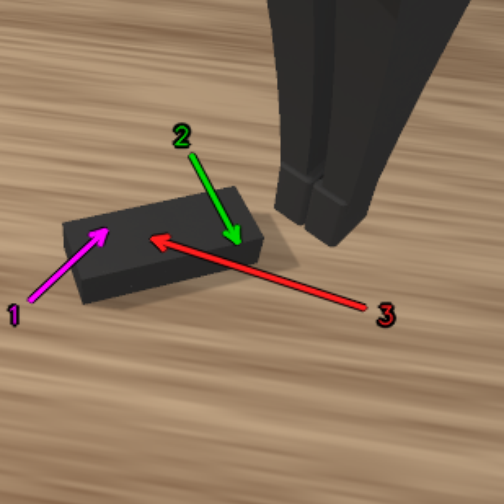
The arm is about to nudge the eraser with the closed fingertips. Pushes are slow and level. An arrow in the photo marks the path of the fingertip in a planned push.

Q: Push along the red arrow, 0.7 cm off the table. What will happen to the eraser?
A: It slides, and turns counterclockwise by about 25° (seen from above).
